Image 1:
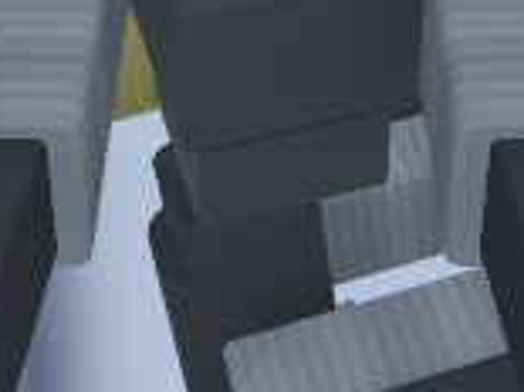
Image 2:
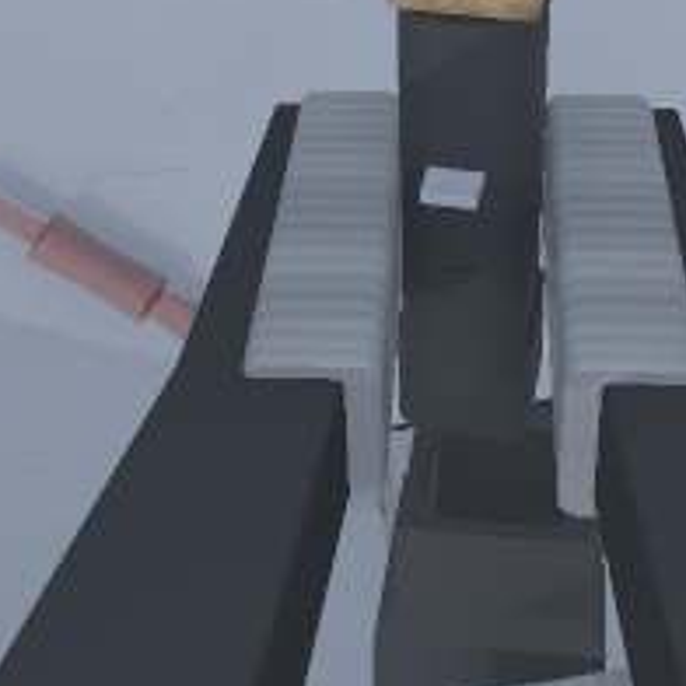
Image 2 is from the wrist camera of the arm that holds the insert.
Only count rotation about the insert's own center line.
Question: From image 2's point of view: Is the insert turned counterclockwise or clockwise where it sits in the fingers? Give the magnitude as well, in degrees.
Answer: 9.8° clockwise
